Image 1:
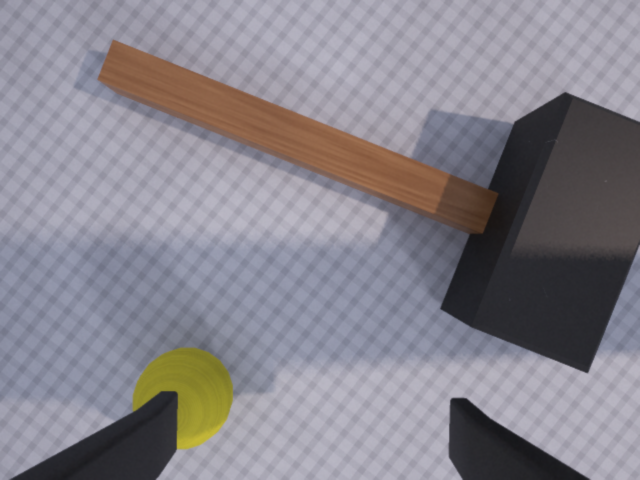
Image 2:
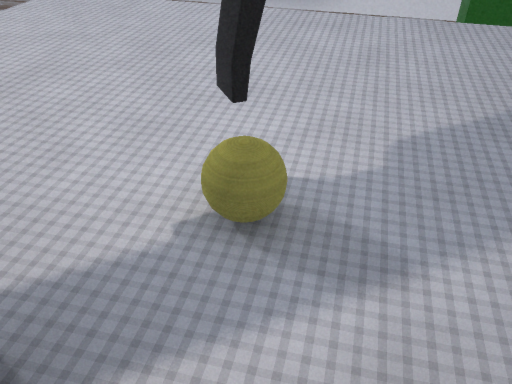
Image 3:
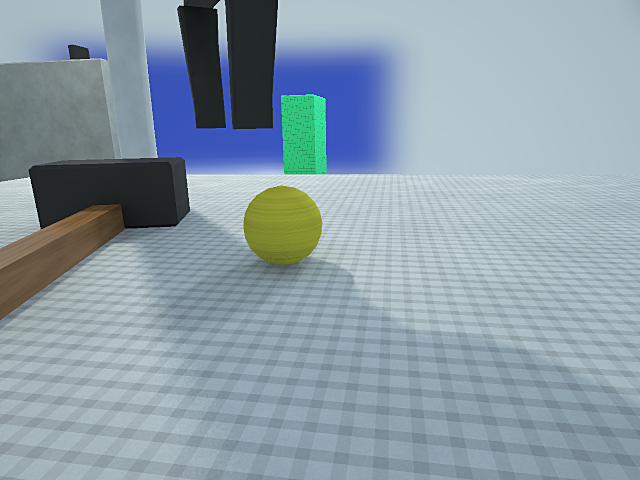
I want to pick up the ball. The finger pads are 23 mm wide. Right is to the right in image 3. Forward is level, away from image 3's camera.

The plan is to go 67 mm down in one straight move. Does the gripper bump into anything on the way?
Yes
